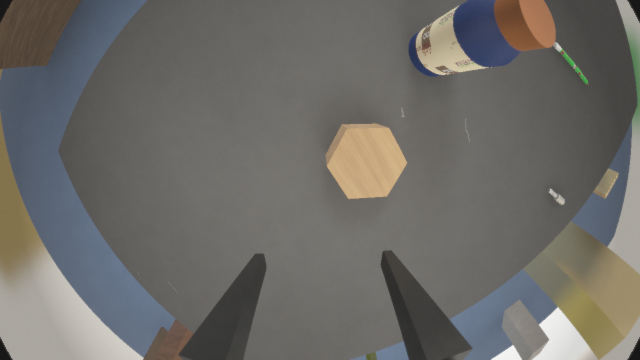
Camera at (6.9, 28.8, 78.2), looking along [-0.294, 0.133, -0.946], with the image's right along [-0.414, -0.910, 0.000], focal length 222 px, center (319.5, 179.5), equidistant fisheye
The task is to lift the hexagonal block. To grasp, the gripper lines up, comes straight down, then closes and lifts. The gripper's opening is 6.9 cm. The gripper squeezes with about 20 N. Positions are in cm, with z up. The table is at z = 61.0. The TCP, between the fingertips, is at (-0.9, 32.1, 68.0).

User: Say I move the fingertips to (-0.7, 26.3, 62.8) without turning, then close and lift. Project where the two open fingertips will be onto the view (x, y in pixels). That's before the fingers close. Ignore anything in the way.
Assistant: (346, 188) and (429, 185)

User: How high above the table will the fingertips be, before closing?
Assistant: 1.8 cm

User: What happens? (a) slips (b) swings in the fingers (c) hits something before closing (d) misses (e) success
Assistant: c

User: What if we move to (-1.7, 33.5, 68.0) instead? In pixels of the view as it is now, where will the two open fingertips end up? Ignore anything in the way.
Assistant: (255, 274) and (364, 273)

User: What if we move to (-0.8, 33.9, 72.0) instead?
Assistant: (221, 315) and (362, 321)

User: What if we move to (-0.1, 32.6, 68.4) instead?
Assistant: (250, 257) and (370, 255)

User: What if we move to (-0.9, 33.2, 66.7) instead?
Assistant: (256, 251) and (361, 250)
